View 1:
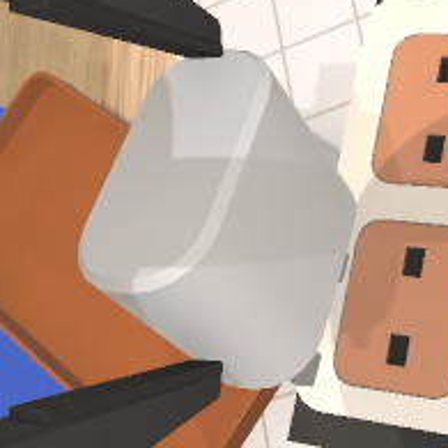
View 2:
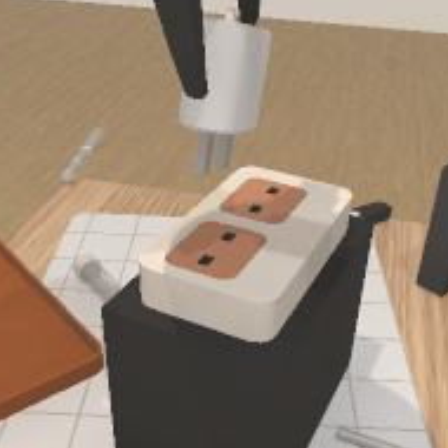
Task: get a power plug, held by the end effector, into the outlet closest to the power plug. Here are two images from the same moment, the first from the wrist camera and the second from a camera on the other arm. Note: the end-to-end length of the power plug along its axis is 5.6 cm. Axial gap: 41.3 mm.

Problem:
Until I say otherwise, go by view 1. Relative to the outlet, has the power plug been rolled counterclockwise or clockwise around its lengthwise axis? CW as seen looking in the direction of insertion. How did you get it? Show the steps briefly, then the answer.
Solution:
Across its leading end, its midline runs from (305, 386) to (341, 256)
Matched to the outlet, that would run from (299, 386) to (346, 256)
So it's rolled about 5° counterclockwise
Answer: Counterclockwise
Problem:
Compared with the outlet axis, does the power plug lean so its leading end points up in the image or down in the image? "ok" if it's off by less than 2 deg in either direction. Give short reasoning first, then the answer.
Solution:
Leading end at (324, 318)
50 mm back along its center line: (194, 177)
If it were straight, that would be at (160, 270)
The difference has a component of 99.6 px up in the image
At about 6.88 px/mm, that's 99.6 / 6.88 = 14.5 mm
Its back end leans asin(14.5 / 50) = 17° that way, so its leading end points down in the image
Answer: Down
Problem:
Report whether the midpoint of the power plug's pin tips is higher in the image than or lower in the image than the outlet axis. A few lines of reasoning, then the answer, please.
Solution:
Leading end at (324, 318), outlet at (405, 305)
Gap along the axis ≈ 41.3 mm
Pushed straight in, it lands at (403, 342)
Its miss has a component of 35.3 px down in the image
Scale that way ≈ 4.13 px/mm
Offset = 35.3 / 4.13 = 8.5 mm
Answer: Lower
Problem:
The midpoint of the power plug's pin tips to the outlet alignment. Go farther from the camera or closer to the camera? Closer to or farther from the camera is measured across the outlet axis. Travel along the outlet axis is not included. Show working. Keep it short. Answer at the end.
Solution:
View 1: leading end at (324, 318), outlet at (405, 305)
View 2: leading end at (211, 171), outlet at (217, 248)
Let g be the gap along the axis, d the offset away from view 1's camera, and s the offset downward in view 1
s ≈ 8.6 mm
In view 1 it looks 14.0 mm out along the axis: 0.41 g + 0.91 d - 0.05 s = 14.0
In view 2 it looks 30.3 mm out along the axis: 0.84 g + 0.32 d - 0.43 s = 30.3
Solving: g = 41.6 mm, d = -2.9 mm
Answer: Farther
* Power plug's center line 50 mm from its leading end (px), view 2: (231, 39)
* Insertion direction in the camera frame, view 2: [-0.03, 0.83, 0.56]
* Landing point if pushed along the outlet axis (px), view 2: (210, 258)
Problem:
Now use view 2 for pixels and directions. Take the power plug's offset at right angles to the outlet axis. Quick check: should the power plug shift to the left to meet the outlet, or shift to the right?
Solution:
It should shift to the right.
